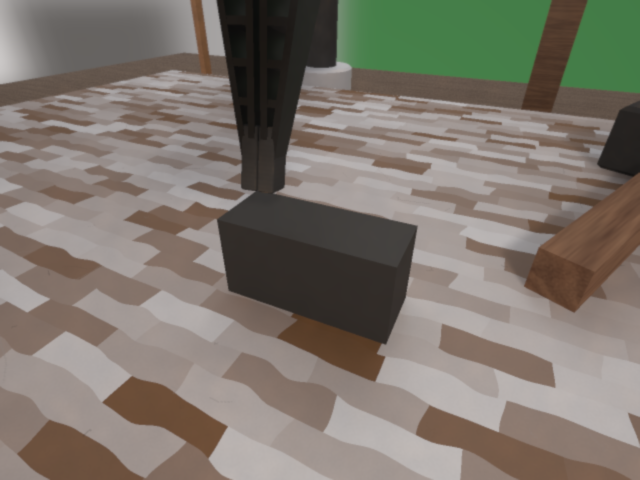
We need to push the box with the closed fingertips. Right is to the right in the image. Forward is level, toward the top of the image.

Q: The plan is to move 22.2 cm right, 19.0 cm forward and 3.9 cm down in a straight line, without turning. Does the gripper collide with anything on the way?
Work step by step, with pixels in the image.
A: Path of the gripper's tip: [263, 188] to [559, 132]
Height above the table: 5.3 cm to 1.4 cm
Nothing is in the way.
Answer: No.
